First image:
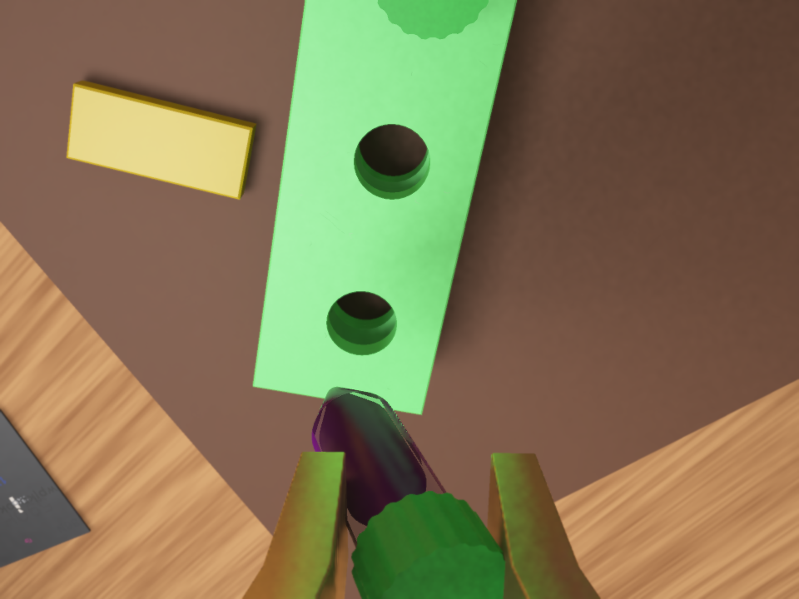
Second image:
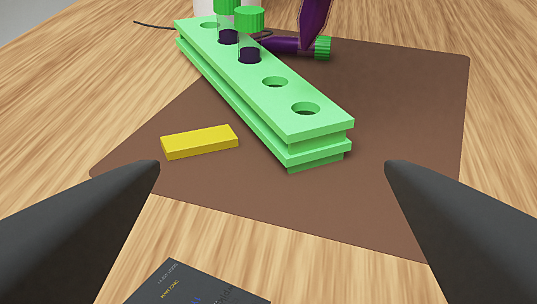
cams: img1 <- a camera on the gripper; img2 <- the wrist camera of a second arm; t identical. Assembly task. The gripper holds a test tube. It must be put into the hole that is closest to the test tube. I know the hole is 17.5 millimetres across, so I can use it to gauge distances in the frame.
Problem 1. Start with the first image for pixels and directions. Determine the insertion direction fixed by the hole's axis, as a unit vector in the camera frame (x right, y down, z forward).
[0.00, -0.39, 0.92]

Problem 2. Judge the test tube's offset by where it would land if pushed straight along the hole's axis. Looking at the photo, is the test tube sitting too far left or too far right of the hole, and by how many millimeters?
Too far left, 3 mm

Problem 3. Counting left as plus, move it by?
-3 mm

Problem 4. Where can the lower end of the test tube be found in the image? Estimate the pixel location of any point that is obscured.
[336, 395]

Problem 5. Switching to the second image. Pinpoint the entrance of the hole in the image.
[305, 108]

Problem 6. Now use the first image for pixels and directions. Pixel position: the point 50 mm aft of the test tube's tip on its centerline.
[413, 542]

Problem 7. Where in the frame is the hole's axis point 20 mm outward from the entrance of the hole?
[357, 360]

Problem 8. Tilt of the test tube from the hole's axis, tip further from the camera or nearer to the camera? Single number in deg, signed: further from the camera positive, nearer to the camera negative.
4

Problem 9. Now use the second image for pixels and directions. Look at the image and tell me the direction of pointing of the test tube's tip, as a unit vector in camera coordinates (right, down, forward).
[-0.25, 0.91, 0.34]

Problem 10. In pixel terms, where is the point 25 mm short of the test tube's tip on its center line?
[316, 4]

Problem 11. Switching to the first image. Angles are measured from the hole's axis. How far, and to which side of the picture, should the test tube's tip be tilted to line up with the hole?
18° to the right

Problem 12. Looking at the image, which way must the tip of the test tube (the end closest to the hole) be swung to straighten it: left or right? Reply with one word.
right

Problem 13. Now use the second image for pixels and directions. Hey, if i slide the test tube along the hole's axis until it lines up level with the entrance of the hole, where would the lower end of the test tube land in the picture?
[300, 109]

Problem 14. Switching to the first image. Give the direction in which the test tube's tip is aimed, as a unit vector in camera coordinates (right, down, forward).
[-0.31, -0.35, 0.88]

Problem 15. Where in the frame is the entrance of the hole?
[361, 323]

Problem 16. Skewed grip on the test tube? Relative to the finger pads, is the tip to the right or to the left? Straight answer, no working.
Left

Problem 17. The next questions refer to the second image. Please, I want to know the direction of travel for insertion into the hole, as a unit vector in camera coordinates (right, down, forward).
[-0.02, 0.84, 0.54]

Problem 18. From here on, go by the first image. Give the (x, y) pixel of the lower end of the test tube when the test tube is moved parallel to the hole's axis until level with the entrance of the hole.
[347, 321]

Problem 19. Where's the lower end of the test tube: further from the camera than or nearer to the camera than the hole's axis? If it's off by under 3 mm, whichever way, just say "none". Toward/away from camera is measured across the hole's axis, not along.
none

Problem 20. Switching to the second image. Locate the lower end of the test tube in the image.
[303, 50]
